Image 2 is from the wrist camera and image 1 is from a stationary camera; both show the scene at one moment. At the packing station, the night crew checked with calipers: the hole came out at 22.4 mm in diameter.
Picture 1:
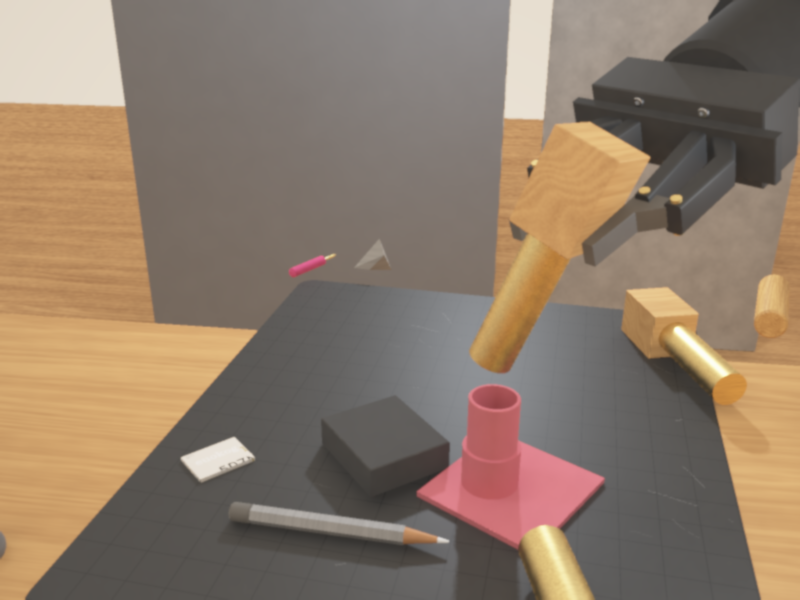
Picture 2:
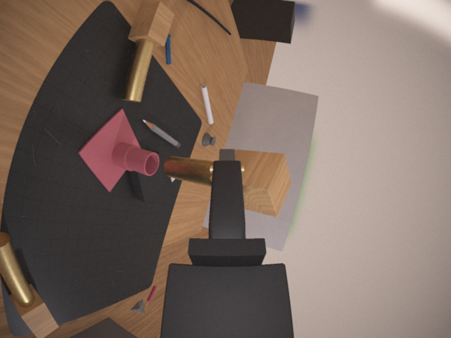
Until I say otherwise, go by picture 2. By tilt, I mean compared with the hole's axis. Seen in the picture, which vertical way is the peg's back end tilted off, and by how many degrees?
Up, 3°

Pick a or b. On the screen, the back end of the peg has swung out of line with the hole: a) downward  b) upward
b

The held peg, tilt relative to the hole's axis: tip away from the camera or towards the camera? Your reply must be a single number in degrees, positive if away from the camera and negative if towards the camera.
21

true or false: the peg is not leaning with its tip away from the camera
false

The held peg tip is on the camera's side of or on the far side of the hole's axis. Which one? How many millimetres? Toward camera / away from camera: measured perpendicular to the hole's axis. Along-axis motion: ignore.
3.3 mm to the far side

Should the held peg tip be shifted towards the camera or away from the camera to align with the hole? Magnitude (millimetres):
3.3 mm towards

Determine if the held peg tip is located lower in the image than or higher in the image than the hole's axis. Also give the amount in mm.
3.7 mm higher
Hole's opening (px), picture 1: (494, 397)
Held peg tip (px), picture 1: (490, 358)
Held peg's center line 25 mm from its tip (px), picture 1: (511, 316)
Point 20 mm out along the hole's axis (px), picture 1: (497, 361)
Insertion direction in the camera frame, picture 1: [0.00, 0.91, 0.41]
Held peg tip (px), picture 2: (172, 166)
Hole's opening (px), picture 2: (152, 164)
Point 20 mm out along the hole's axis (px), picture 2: (167, 169)
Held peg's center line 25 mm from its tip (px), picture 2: (188, 169)
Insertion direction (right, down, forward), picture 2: [-0.93, -0.24, 0.27]
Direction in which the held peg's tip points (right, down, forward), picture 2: [-0.80, -0.11, 0.59]
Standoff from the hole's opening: 23.3 mm
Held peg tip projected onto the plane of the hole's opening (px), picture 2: (154, 161)
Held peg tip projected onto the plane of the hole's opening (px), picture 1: (487, 400)

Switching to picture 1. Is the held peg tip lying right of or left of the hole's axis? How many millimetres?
3.3 mm left

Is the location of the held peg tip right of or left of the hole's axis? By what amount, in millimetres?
3.3 mm left
